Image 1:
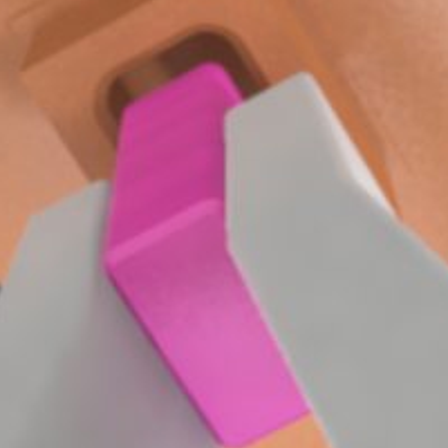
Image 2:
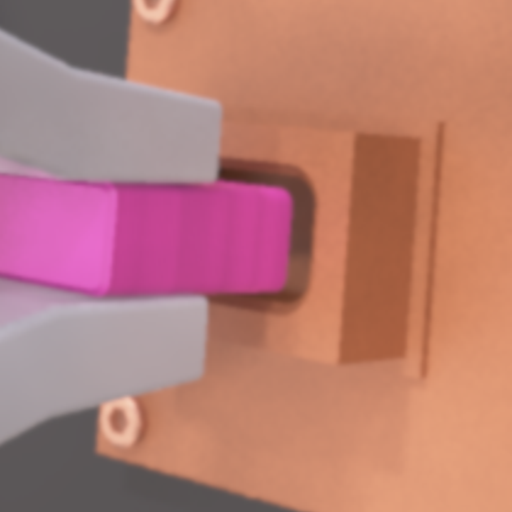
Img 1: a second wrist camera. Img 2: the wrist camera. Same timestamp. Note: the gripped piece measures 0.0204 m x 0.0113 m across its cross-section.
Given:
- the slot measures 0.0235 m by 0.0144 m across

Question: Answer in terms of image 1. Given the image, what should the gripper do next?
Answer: It's lined up and straight, so push it straight in.
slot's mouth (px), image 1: [215, 153]
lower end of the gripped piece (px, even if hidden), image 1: [218, 165]
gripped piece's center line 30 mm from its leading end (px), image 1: [223, 331]
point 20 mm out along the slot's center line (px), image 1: [215, 254]
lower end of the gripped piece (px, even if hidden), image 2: [220, 231]
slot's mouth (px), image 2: [222, 230]
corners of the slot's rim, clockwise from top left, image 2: [151, 160], [310, 177], [301, 307], [142, 279]
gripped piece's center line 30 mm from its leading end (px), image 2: [34, 228]
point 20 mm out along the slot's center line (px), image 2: [105, 230]
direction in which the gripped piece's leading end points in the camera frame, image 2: [0.68, 0.11, 0.73]
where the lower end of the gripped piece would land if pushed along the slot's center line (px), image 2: [227, 231]
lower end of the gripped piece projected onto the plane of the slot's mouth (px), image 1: [218, 159]
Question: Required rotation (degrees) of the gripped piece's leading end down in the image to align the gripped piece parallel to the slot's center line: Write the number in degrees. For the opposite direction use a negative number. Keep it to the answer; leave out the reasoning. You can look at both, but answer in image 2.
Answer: -1
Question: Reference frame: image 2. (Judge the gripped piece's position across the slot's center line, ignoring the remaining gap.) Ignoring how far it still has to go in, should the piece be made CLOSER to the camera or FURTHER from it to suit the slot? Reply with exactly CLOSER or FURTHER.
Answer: FURTHER
